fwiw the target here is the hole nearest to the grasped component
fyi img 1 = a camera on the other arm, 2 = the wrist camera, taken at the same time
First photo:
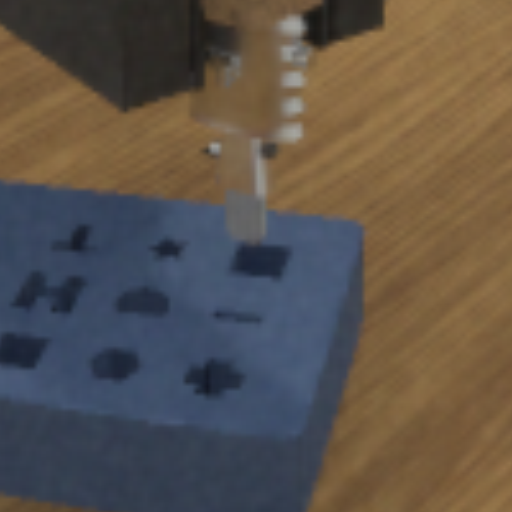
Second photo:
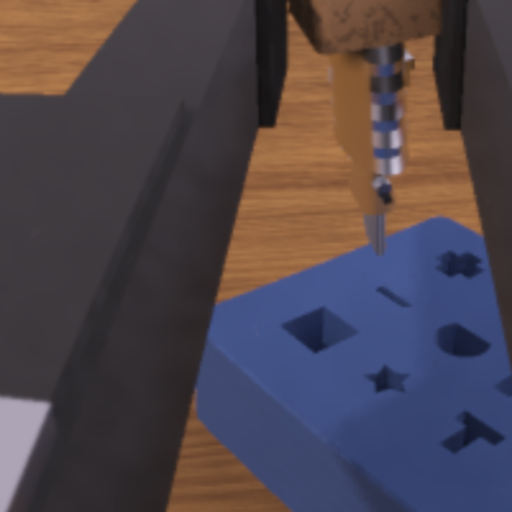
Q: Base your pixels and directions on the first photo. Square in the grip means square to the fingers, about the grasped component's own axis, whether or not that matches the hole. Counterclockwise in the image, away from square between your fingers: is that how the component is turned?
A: Yes

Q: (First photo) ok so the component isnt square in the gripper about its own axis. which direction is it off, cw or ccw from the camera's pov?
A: ccw

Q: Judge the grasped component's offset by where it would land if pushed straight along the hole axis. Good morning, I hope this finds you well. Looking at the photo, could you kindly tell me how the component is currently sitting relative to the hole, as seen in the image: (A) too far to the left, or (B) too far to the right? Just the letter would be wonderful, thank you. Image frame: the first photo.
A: B

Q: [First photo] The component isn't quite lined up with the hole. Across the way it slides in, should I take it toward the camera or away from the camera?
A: toward

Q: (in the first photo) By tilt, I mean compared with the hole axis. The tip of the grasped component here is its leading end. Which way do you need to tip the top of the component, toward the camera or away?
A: toward

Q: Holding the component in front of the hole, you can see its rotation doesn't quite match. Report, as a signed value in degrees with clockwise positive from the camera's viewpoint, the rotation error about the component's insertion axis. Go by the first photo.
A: +23 degrees

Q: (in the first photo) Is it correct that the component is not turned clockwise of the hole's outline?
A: No
